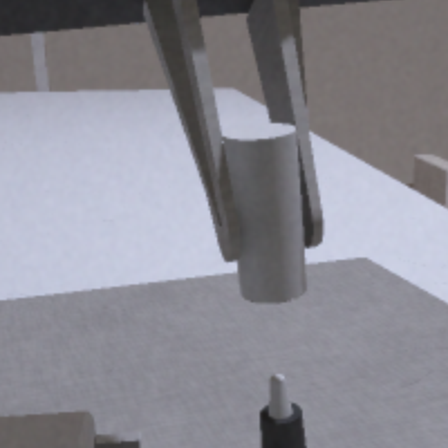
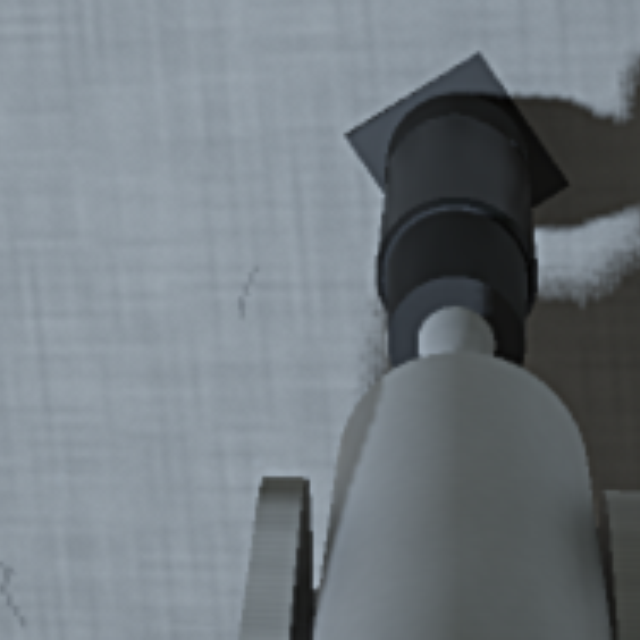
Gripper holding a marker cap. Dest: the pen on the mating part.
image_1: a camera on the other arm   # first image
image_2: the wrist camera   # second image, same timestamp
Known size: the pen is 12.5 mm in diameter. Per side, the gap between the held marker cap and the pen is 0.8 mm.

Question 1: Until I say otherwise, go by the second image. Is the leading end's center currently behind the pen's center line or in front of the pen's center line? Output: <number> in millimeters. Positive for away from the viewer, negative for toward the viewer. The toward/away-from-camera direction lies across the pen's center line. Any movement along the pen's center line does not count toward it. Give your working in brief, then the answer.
The second image: leading end at (462, 471), pen at (456, 395)
The first image: leading end at (273, 290), pen at (277, 377)
Let g be the gap along the axis, d the offset away from the second image's camera, and s the offset to the right in the second image
s ≈ 0.4 mm
In the second image it looks 4.7 mm out along the axis: 0.38 g + 0.93 d = 4.7
In the first image it looks 20.7 mm out along the axis: 0.88 g + 0.46 d - 0.12 s = 20.7
Solving: g = 26.6 mm, d = -5.8 mm
Answer: -5.8
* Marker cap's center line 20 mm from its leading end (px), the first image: (266, 210)
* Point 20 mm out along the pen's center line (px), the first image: (270, 307)
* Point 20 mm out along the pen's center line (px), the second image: (455, 512)
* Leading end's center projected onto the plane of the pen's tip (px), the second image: (461, 320)
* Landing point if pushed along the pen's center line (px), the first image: (282, 388)
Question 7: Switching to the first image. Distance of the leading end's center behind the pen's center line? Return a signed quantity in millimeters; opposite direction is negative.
-5.8
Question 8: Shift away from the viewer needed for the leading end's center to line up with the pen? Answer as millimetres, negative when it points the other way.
5.8
